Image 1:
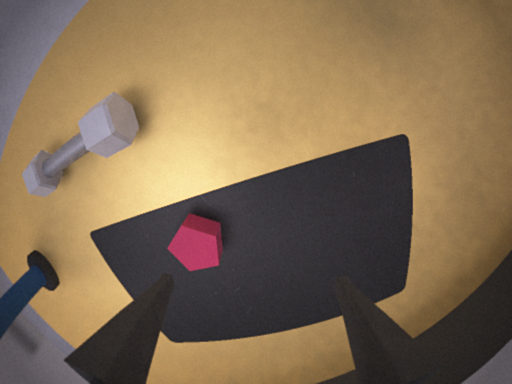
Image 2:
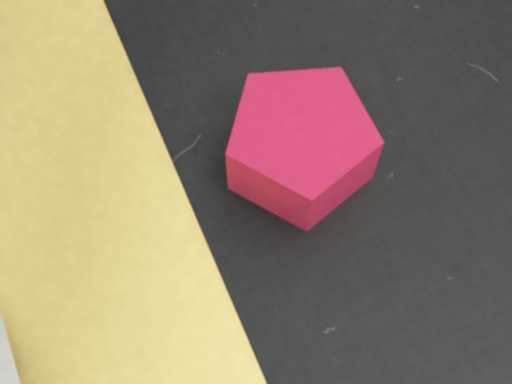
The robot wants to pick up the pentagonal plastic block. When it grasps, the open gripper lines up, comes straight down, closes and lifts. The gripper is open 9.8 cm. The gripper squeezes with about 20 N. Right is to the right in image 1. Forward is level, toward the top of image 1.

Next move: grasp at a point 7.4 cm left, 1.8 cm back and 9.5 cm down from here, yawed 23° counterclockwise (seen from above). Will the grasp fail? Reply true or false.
true
